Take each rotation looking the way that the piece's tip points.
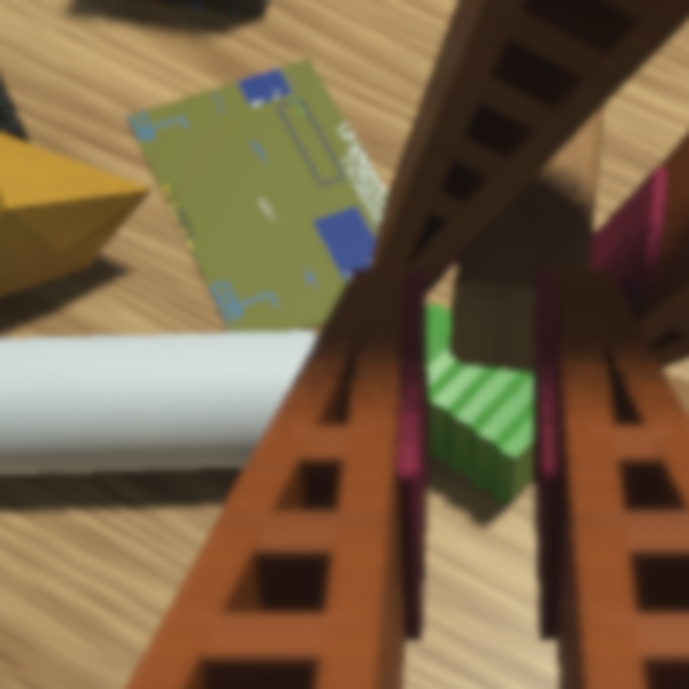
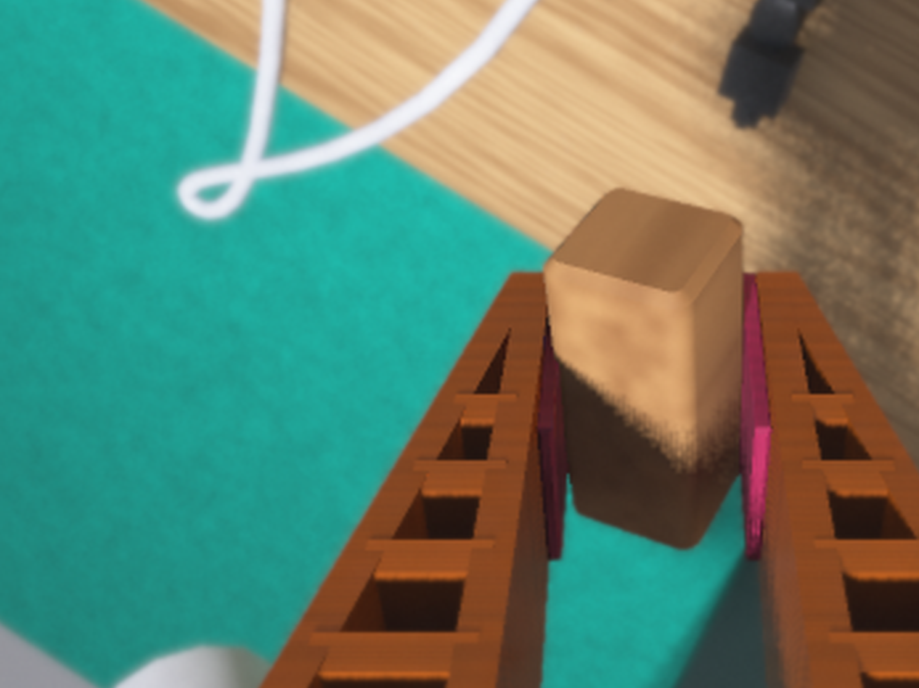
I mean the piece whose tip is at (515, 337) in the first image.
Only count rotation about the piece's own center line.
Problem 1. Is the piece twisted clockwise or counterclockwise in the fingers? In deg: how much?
clockwise, 26°
